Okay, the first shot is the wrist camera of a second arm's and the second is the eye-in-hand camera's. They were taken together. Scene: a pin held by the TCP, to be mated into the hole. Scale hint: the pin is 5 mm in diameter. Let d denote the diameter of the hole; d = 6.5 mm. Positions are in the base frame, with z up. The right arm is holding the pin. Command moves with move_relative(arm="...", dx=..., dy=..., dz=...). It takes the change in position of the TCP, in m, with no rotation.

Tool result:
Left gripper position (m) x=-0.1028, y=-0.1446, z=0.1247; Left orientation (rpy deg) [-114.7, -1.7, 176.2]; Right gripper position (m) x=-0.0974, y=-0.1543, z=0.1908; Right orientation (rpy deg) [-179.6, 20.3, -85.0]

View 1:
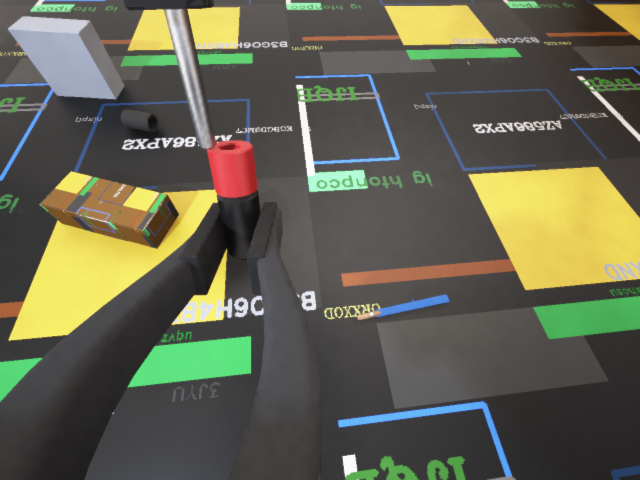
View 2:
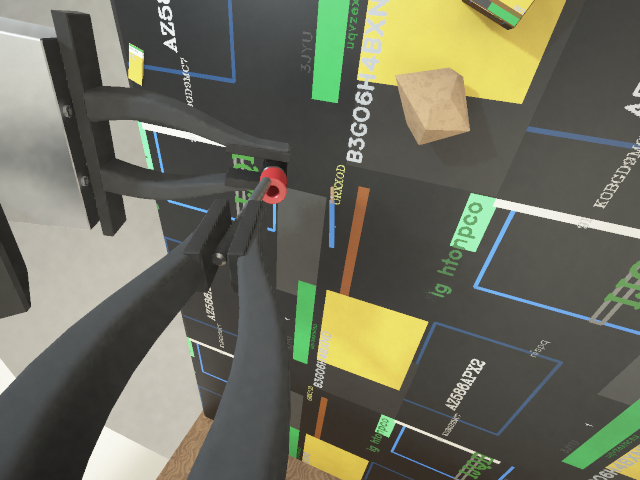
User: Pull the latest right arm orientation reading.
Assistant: [-179.6, 20.3, -85.0]
